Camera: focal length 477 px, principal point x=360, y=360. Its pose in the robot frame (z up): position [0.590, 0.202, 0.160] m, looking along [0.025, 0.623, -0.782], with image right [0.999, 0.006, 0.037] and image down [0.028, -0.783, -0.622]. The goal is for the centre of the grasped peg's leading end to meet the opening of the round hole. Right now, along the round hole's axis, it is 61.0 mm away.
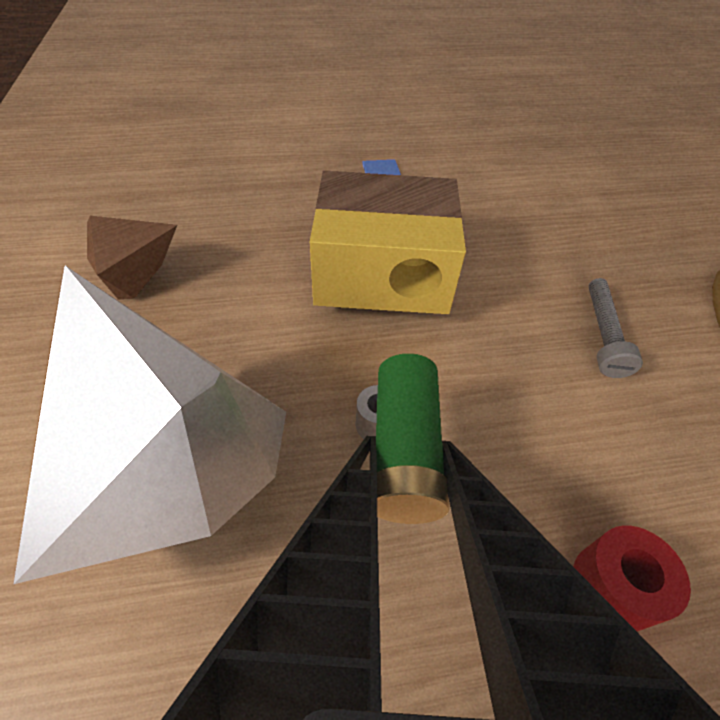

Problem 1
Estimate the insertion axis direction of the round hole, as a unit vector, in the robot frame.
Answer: [0.05, 1.00, 0.00]
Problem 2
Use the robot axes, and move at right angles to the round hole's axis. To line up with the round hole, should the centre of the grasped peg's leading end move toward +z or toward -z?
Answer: -z
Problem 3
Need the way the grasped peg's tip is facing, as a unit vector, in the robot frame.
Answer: [0.05, 1.00, 0.00]
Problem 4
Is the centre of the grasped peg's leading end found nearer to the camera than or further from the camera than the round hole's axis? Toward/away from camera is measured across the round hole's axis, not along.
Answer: Nearer
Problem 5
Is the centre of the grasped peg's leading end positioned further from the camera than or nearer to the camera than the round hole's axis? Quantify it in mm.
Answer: Nearer, 6.9 mm
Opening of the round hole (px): x=415, y=279
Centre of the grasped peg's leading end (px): x=407, y=372
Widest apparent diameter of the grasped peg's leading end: 59 px
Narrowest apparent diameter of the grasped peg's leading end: 36 px
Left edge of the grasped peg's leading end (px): x=378, y=372
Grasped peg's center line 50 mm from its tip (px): x=409, y=495
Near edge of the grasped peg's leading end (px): x=407, y=353
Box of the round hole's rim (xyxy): [389, 258, 442, 298]
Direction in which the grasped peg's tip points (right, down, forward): [0.05, -0.78, 0.62]
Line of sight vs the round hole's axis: 42°
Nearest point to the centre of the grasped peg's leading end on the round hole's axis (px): x=418, y=382
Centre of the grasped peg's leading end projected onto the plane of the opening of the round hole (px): x=406, y=268
